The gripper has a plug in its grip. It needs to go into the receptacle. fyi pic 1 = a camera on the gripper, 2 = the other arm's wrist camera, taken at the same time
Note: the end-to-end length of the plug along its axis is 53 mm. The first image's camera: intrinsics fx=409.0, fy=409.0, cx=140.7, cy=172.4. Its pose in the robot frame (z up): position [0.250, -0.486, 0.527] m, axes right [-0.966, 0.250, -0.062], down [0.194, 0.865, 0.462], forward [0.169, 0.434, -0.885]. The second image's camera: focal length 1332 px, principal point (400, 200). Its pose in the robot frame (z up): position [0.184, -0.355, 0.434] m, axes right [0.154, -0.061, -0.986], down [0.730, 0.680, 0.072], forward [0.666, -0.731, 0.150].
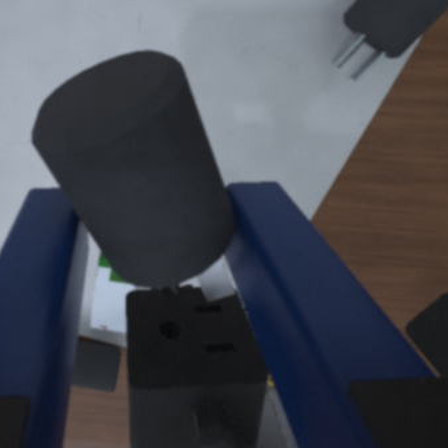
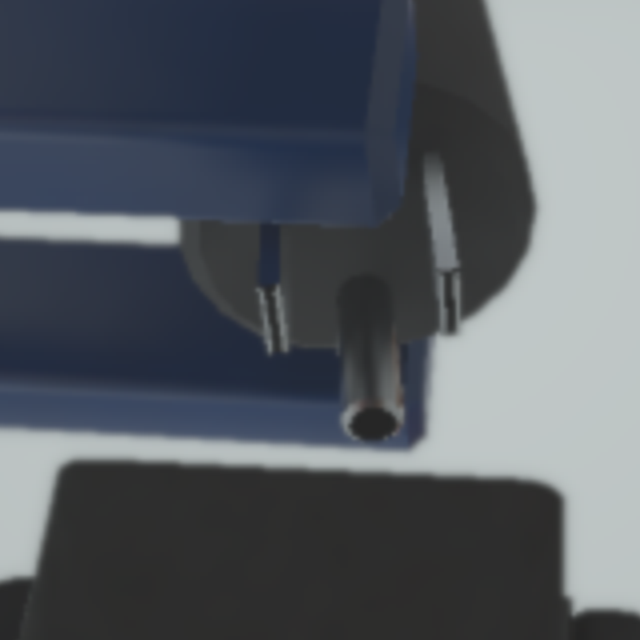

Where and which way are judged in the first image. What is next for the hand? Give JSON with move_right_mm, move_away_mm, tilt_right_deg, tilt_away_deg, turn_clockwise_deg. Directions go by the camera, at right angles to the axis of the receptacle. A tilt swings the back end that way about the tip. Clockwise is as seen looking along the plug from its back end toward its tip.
{"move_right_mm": 0.6, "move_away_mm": -0.9, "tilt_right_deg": 19, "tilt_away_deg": 13, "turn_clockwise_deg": -1}
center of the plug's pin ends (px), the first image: (194, 281)
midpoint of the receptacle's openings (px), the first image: (194, 327)
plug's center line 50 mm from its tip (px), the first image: (107, 100)
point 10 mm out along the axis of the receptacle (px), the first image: (195, 295)
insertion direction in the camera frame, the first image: [0.01, 0.91, 0.42]
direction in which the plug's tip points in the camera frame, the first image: [0.37, 0.76, 0.53]
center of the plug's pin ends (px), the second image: (367, 367)
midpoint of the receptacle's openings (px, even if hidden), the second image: (336, 545)
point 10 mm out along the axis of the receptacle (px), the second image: (349, 410)
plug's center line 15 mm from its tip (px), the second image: (359, 246)
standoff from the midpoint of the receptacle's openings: 14 mm
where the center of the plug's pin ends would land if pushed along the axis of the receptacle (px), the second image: (351, 548)
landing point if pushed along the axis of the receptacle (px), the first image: (191, 324)

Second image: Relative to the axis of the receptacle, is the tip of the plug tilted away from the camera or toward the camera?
toward

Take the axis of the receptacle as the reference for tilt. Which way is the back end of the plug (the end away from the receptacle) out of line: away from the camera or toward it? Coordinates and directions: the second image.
Away from the camera
